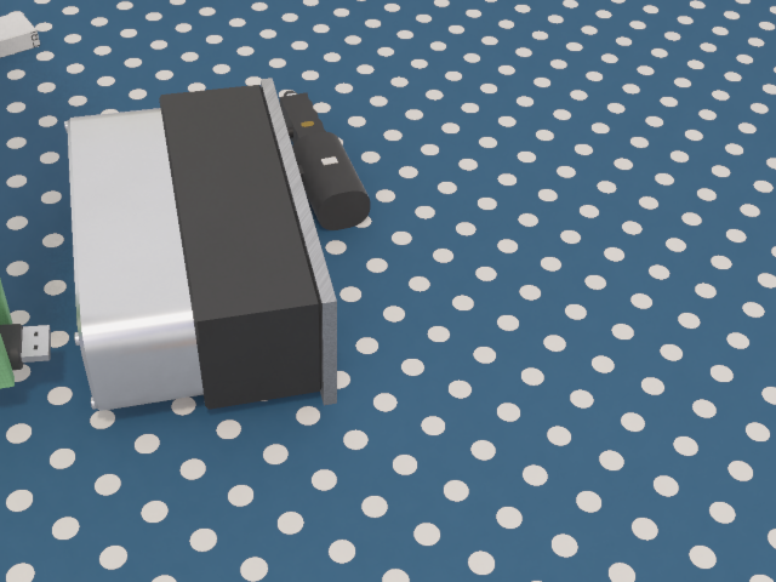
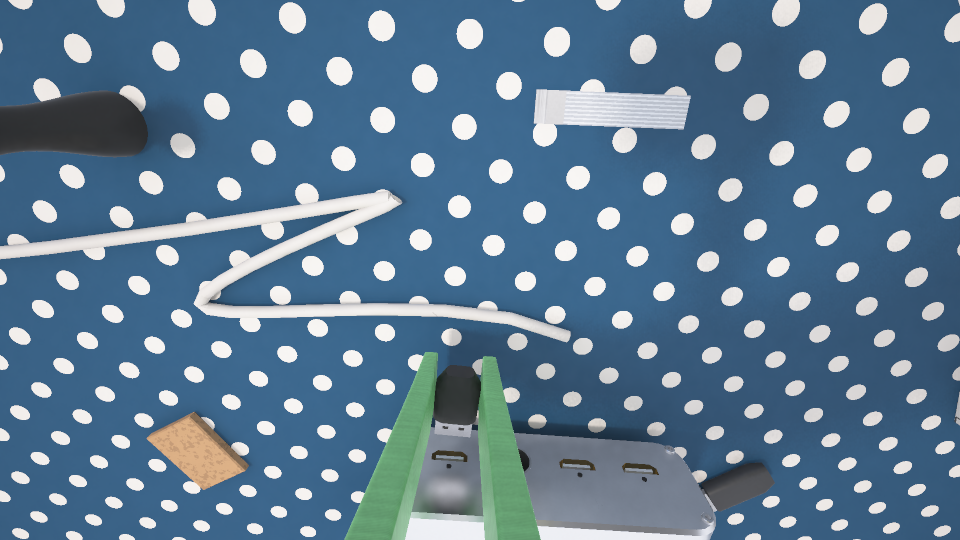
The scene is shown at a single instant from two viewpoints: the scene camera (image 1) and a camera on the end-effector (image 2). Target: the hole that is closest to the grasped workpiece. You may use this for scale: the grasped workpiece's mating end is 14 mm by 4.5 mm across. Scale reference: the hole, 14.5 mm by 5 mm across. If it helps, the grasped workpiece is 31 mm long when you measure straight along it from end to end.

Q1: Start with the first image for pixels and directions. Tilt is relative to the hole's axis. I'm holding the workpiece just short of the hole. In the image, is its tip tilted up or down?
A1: Down
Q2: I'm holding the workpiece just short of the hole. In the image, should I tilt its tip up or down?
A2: Up
